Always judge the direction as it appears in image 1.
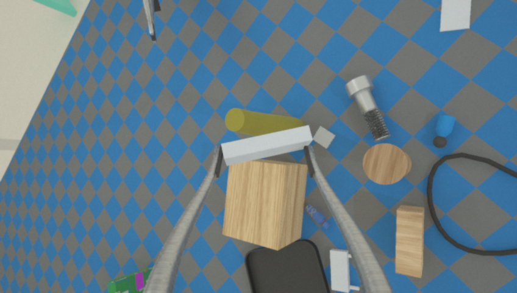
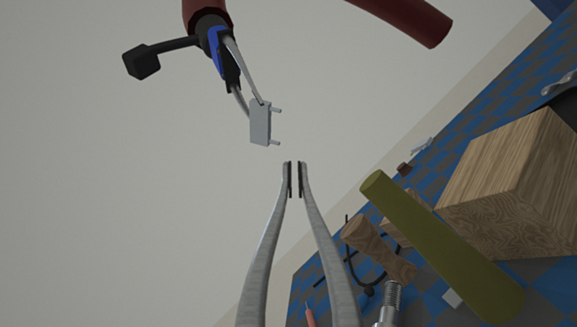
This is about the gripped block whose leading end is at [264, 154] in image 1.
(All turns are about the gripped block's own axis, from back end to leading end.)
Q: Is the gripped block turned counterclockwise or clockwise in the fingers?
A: Counterclockwise

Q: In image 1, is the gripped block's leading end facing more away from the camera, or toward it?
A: Away
